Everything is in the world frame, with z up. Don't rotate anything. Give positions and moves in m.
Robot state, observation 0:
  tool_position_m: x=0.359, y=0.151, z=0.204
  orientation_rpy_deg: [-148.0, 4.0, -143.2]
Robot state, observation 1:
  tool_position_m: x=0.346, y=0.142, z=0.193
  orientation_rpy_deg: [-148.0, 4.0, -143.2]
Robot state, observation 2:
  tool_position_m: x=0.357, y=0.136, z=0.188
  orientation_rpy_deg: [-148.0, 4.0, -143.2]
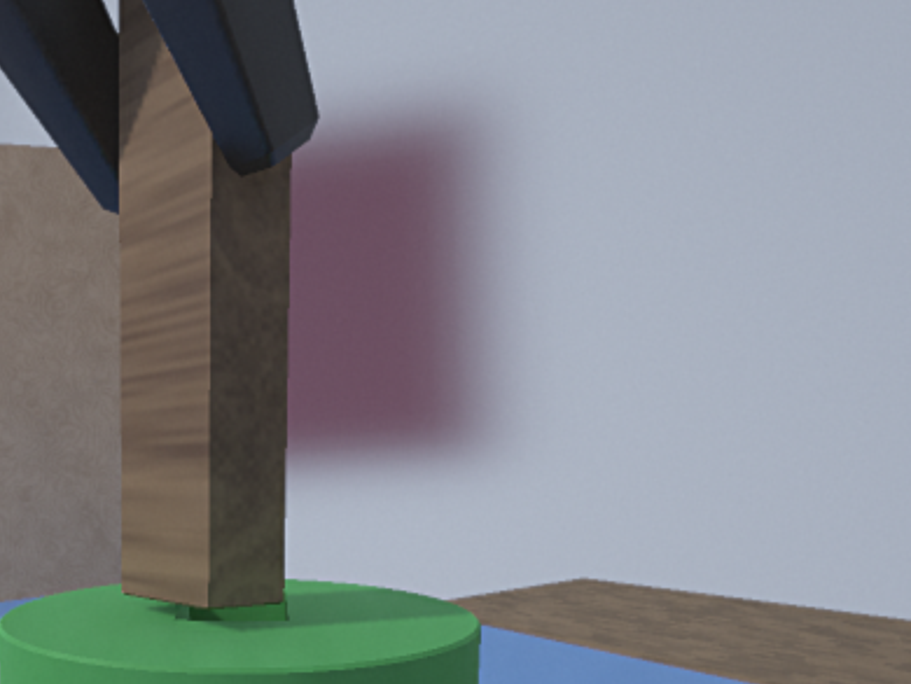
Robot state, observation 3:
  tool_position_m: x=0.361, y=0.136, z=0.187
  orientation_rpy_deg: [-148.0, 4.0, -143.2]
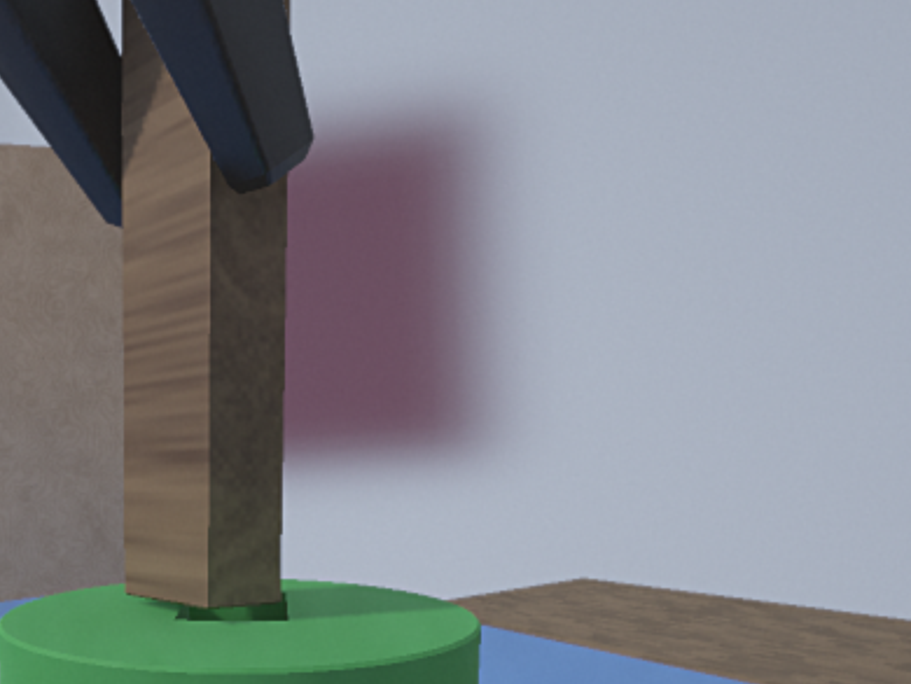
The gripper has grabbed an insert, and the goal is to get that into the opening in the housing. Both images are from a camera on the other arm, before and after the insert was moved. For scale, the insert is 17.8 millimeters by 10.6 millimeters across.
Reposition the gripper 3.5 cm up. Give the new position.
x=0.361, y=0.136, z=0.222
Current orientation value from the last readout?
[-148.0, 4.0, -143.2]
